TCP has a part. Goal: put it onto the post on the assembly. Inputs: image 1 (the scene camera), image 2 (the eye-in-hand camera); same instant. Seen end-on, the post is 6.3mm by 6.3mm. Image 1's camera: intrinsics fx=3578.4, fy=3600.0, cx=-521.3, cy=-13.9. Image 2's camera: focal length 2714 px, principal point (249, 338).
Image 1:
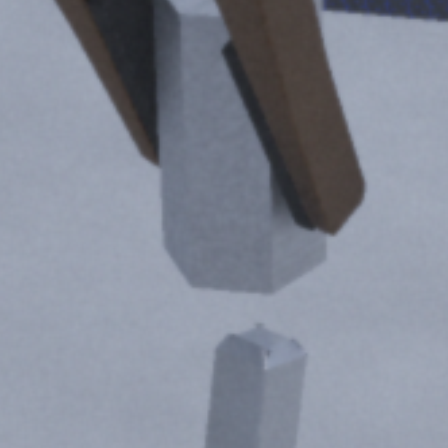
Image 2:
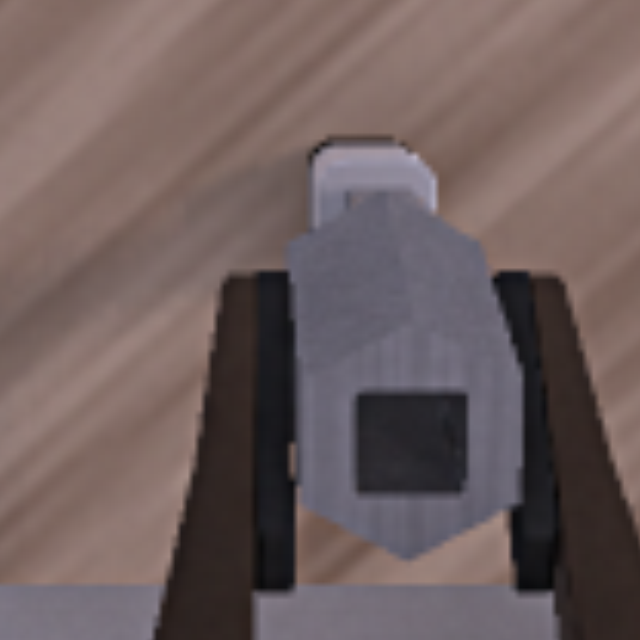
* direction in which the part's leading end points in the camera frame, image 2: [-0.01, -0.32, 0.95]
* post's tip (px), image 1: (262, 337)
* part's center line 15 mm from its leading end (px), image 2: (396, 365)

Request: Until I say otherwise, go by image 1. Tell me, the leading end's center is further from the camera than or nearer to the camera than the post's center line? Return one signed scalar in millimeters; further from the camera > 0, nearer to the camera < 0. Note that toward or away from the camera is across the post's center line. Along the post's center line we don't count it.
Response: 1.9
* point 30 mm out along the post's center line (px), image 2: (452, 330)

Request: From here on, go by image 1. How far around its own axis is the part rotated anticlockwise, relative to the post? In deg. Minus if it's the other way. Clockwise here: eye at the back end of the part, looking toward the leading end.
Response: 0
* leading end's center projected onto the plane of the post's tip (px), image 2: (377, 284)
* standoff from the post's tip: 7.2 mm

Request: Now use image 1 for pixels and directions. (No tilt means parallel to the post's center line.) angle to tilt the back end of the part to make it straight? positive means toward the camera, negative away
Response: -10°

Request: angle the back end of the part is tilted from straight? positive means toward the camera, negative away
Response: +10°
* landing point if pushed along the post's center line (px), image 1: (236, 326)

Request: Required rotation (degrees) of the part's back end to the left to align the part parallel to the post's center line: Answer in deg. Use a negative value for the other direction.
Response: -7

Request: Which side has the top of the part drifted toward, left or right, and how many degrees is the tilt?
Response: Left, 7°
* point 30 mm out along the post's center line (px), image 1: (297, 36)
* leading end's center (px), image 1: (244, 256)
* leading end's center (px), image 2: (382, 294)
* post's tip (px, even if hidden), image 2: (421, 284)

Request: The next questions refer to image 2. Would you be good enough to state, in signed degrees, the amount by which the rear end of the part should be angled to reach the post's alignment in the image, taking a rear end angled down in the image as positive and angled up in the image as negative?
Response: -12°
